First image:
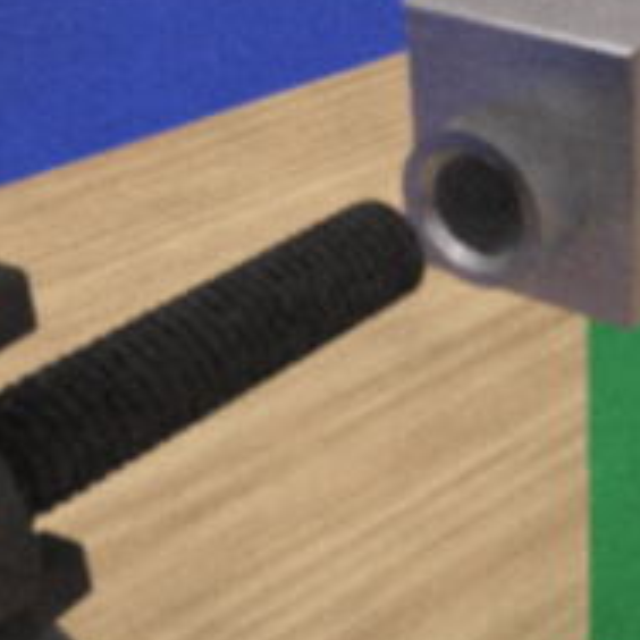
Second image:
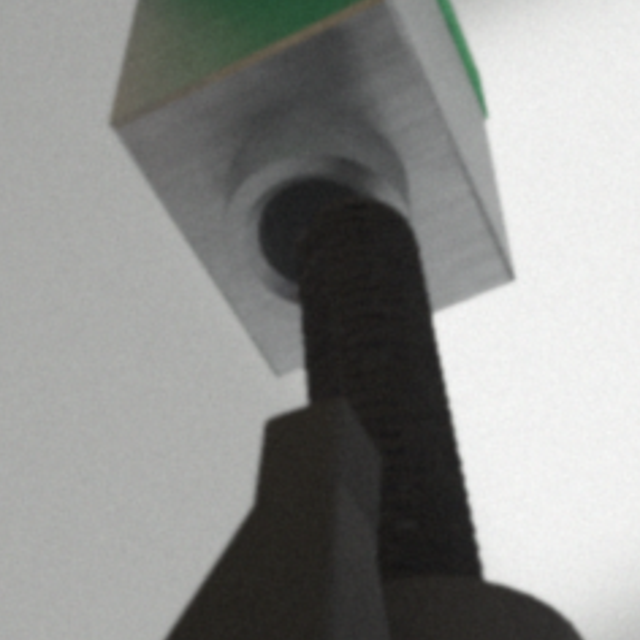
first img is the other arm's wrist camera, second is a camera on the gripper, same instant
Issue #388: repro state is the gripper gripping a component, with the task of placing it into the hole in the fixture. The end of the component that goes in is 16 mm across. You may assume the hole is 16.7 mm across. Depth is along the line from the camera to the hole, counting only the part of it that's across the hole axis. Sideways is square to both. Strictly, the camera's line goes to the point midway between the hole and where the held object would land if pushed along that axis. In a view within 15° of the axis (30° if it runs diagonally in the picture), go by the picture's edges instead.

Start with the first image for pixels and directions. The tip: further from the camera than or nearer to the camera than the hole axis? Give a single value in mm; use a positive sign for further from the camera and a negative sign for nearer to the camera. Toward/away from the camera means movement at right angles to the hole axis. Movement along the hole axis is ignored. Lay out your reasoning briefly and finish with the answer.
The first image: tip at [387, 246], hole at [470, 211]
The second image: tip at [357, 251], hole at [318, 243]
Let g be the gap along the axis, d the offset away from the first image's camera, and s the offset downward in the first image
s ≈ -2.1 mm
In the first image it looks 13.0 mm out along the axis: 0.7 g + 0.71 d = 13.0
In the second image it looks 0.8 mm out along the axis: 0.52 g - 0.78 d - 0.35 s = 0.8
Solving: g = 11.1 mm, d = 7.3 mm
Answer: 7.3
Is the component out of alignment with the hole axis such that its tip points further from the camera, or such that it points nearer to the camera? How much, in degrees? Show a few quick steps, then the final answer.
Tip at [387, 246]
50 mm back along its center line: [115, 399]
If it were straight, that would be at [130, 406]
The difference has a component of 8.9 px further from the camera
At about 4.5 px/mm, that's 8.9 / 4.5 = 2.0 mm
Its back end leans asin(2.0 / 50) = 2° that way, so its tip points nearer to the camera
Answer: Nearer, 2°
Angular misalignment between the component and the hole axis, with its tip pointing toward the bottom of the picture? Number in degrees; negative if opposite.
2
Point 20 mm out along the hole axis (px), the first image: [385, 265]
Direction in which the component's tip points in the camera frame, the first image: [0.53, -0.41, 0.75]
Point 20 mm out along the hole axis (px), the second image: [319, 330]
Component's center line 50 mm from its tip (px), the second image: [394, 517]
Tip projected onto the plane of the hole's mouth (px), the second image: [355, 205]
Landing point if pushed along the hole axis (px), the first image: [433, 217]
